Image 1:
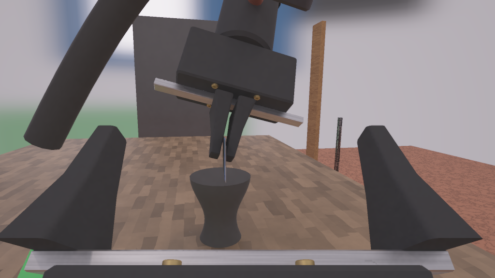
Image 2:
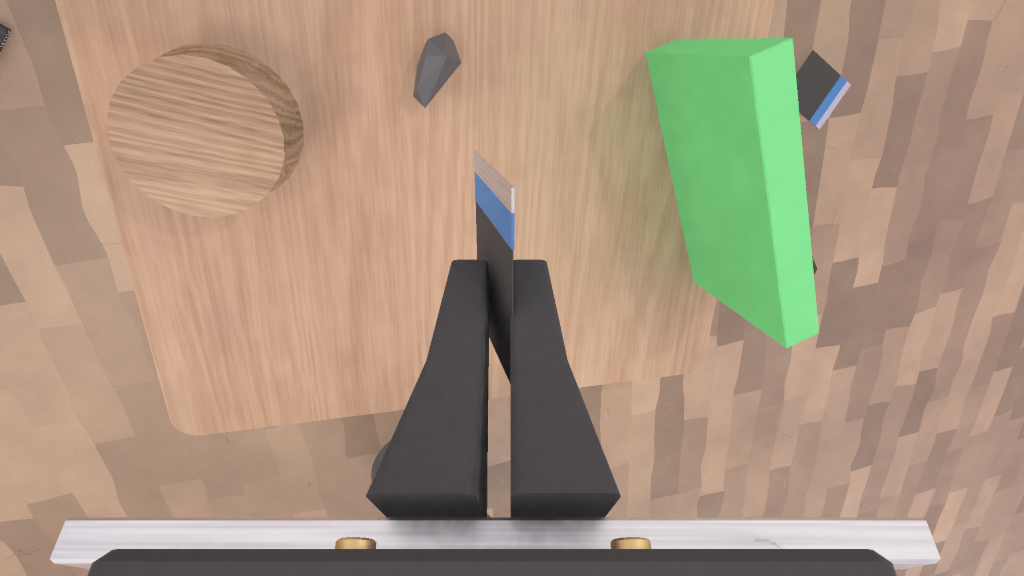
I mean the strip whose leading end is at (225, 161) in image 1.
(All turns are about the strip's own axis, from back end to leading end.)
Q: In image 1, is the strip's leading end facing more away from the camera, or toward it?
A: toward
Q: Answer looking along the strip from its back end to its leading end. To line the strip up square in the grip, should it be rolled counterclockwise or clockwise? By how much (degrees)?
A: 15 degrees counterclockwise
